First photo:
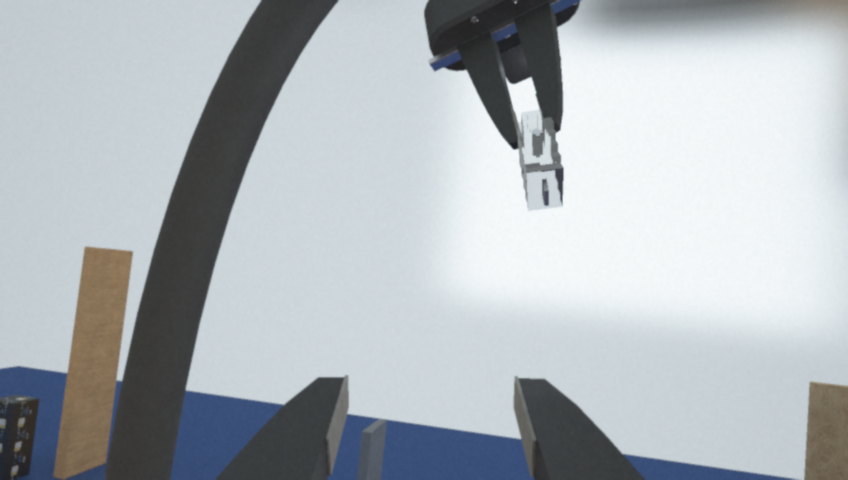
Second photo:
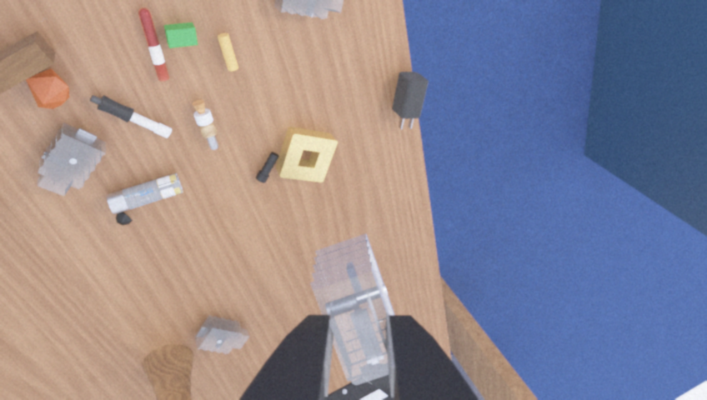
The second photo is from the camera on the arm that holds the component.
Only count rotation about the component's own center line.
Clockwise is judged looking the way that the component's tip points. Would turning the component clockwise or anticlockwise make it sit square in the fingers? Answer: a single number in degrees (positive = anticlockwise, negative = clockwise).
-19

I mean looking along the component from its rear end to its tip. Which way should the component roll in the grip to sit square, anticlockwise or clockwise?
clockwise

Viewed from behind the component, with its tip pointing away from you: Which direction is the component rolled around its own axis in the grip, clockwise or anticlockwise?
anticlockwise

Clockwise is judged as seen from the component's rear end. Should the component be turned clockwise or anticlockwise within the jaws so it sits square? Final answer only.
clockwise
